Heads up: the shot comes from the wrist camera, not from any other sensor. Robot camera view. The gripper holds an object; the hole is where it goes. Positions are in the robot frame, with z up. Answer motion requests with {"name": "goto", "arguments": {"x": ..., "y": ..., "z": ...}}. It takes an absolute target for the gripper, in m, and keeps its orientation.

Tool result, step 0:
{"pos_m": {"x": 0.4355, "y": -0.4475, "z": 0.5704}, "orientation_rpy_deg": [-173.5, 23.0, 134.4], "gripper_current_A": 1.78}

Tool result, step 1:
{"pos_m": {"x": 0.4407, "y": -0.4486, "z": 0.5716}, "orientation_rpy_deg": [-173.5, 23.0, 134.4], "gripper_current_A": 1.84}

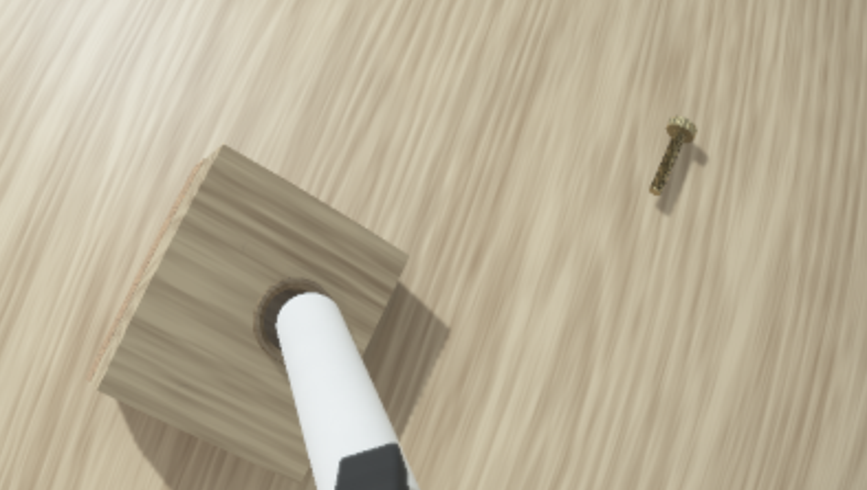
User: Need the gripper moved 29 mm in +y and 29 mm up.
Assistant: {"name": "goto", "arguments": {"x": 0.4407, "y": -0.4196, "z": 0.6006}}
